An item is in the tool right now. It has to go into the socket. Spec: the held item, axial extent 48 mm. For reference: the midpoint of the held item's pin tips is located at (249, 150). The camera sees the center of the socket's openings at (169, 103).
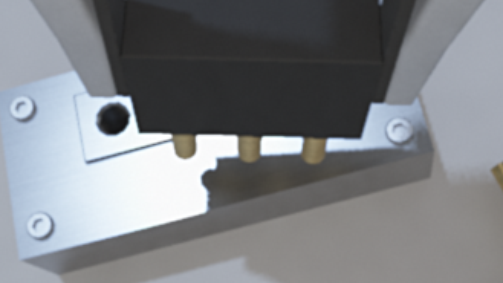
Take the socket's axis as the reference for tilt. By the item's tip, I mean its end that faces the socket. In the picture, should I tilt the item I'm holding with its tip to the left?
No
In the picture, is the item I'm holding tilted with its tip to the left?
Yes
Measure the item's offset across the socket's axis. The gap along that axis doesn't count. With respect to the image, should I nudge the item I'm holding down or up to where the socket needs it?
up
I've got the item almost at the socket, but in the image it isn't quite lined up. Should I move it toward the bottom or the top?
top
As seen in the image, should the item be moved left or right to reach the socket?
Left
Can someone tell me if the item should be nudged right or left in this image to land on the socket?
It should be nudged left.
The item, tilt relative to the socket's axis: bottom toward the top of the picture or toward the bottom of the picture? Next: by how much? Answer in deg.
8° down
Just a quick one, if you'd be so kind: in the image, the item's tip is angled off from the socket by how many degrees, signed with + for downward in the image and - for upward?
+8°
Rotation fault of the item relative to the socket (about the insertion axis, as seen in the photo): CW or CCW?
CW
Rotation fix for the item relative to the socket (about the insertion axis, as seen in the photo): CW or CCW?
CCW
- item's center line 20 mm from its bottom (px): (250, 104)
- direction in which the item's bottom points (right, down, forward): [-0.01, 0.48, 0.88]
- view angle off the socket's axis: 22°
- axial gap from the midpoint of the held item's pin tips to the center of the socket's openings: 9.4 mm
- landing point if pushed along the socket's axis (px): (256, 162)
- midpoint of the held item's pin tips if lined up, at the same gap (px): (158, 89)
